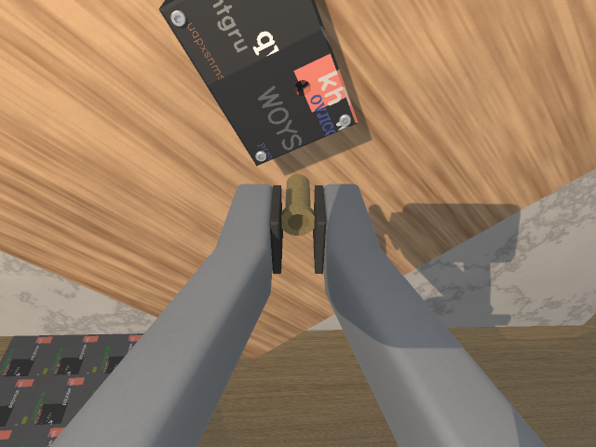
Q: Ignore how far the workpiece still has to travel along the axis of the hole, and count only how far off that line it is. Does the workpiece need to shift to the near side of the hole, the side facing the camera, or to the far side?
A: far
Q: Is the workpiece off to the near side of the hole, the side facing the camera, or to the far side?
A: near
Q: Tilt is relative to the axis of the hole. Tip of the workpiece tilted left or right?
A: Right
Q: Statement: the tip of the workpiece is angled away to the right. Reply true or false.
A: true
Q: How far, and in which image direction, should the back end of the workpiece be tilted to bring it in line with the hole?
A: 4° to the right
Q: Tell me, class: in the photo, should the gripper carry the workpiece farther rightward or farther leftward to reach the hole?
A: It should carry it farther rightward.
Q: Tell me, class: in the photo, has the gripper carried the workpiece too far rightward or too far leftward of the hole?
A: It has carried it too far leftward.
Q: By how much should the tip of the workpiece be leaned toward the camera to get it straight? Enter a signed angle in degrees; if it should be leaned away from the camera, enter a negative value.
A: 4°
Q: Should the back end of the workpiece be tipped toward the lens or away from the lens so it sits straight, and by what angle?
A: Away from the lens, 4°
